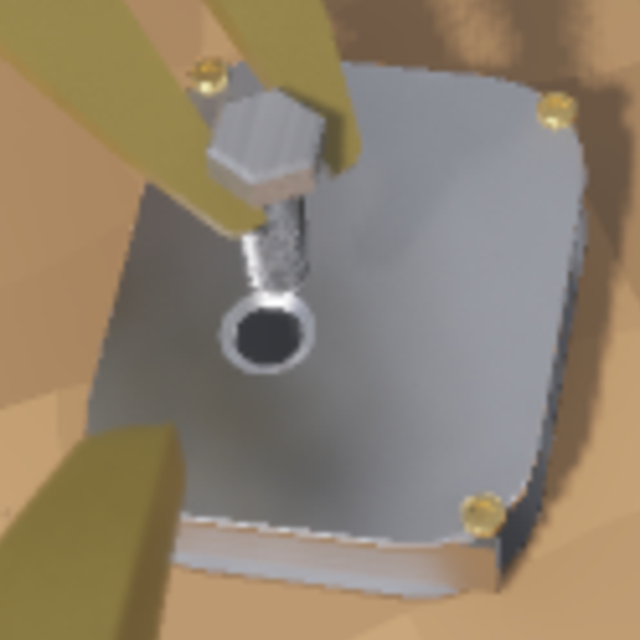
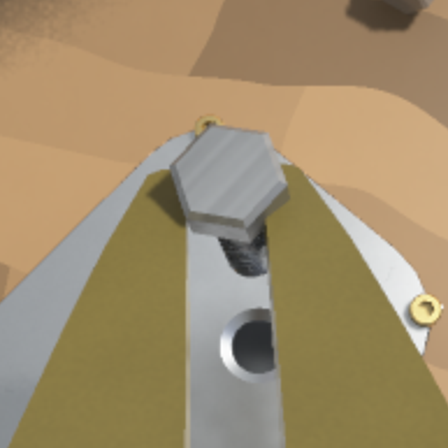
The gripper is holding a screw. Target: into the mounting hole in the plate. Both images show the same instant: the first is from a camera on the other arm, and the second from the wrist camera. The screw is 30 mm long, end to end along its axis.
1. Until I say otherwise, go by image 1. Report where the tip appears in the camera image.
x=277, y=272

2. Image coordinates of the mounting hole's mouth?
x=267, y=332

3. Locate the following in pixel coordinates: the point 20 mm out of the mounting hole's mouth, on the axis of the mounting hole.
x=248, y=256

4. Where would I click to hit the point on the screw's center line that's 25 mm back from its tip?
x=267, y=154

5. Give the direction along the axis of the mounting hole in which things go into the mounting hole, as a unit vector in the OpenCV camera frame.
[0.03, 0.37, 0.93]

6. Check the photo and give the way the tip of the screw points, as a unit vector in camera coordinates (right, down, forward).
[-0.04, 0.42, 0.91]

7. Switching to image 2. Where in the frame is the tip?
x=252, y=252

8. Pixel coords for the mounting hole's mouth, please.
x=258, y=345

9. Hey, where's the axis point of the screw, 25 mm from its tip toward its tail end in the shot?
x=231, y=187

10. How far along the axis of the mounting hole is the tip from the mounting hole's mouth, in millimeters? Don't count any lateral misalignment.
25.9 mm

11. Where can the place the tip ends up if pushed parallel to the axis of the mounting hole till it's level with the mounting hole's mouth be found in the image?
x=255, y=301

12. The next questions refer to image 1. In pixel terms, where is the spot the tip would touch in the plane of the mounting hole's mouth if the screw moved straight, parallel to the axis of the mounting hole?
x=300, y=370

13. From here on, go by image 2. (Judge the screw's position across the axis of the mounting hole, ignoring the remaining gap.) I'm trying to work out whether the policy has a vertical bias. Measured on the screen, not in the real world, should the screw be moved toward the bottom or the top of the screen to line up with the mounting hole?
Bottom

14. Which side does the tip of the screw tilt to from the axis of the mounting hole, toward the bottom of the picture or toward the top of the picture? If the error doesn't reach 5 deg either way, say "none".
none

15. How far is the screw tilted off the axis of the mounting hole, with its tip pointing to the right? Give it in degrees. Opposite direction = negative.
+5

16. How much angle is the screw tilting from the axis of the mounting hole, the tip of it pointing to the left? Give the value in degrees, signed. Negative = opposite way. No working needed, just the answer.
-5

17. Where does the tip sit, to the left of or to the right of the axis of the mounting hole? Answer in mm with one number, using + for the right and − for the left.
-0.3

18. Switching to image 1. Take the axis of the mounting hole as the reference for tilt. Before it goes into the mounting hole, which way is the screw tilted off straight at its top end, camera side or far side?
Far side

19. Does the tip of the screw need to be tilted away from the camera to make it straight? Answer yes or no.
yes

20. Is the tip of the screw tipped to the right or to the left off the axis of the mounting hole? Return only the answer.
left

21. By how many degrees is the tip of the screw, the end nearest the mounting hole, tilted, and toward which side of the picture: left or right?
4° to the left
